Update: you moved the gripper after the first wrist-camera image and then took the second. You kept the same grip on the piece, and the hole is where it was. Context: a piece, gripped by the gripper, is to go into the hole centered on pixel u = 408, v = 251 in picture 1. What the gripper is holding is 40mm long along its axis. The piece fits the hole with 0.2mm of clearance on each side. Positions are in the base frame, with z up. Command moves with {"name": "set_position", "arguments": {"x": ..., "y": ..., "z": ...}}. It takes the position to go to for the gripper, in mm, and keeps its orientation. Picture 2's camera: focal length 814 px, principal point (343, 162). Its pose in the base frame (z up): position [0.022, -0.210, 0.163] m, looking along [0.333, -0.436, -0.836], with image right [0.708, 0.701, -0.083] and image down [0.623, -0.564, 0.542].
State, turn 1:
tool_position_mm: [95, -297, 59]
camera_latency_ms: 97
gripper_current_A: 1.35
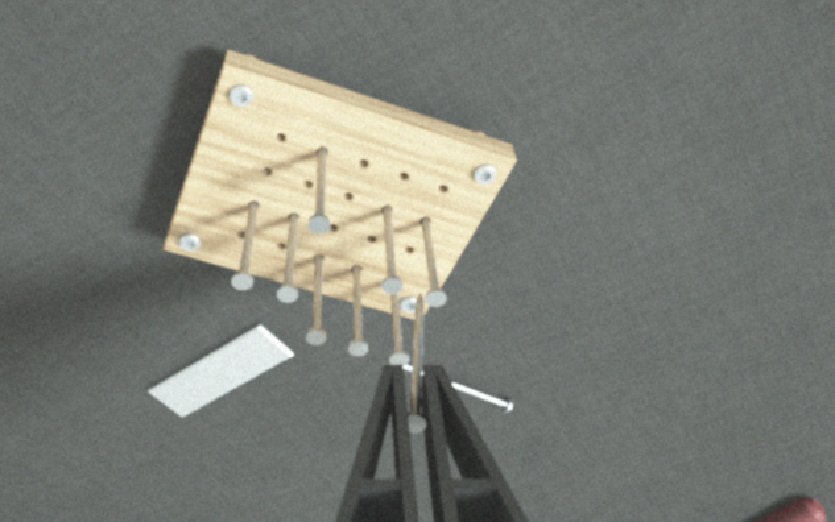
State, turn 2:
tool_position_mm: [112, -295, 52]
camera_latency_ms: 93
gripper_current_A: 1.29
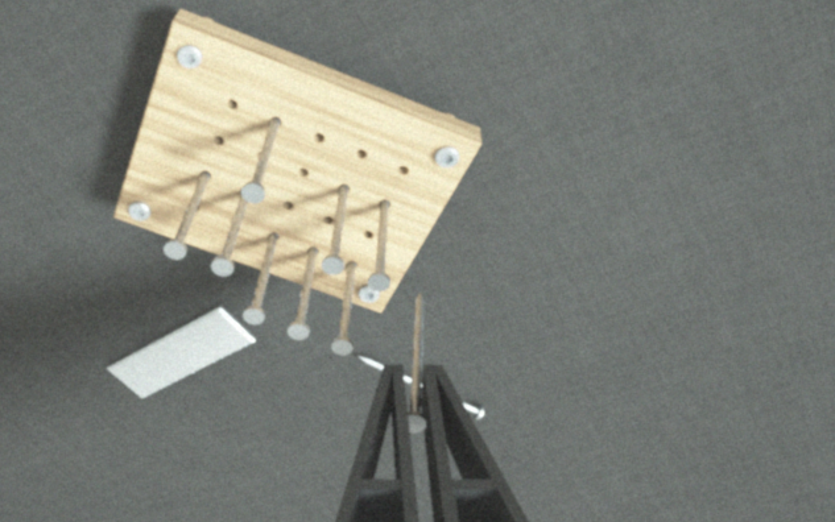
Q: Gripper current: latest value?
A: 1.29 A

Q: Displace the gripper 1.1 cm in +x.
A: {"name": "set_position", "arguments": {"x": 123, "y": -295, "z": 52}}
